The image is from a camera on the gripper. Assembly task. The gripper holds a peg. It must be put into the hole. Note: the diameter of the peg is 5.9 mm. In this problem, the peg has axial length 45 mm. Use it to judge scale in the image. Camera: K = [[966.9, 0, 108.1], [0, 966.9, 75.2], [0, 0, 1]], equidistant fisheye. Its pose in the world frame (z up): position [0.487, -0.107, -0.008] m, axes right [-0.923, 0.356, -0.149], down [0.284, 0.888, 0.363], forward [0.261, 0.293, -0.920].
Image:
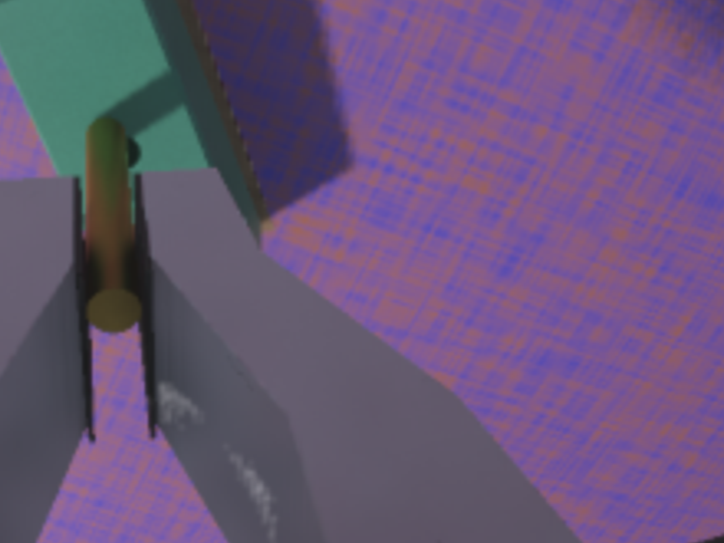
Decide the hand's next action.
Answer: Swing the peg's rear end 7° left and 6° away from the camera, pivoting on its tip. Move the peg 2.8 mm right and 2.7 mm away from the camera. Then slide it straight in.

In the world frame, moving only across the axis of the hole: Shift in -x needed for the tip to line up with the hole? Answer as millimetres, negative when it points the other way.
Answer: 0.9

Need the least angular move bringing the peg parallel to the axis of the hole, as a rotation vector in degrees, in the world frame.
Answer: [-1, 9, -1]

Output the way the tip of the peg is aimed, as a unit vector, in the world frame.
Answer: [0.16, -0.06, -0.99]

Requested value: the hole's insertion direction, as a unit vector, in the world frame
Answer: [0.00, -0.08, -1.00]
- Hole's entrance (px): [120, 152]
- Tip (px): [105, 135]
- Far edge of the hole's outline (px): [116, 169]
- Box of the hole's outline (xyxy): [100, 134, 141, 169]
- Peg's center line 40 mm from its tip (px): [113, 285]
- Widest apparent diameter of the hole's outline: 41 px
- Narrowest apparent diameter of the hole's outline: 35 px
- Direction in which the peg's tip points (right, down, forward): [-0.02, -0.36, 0.93]

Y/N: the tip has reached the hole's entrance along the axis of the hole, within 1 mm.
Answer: Yes
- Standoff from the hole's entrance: 0.6 mm
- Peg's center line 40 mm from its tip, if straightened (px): [62, 306]
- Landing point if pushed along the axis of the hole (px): [106, 133]
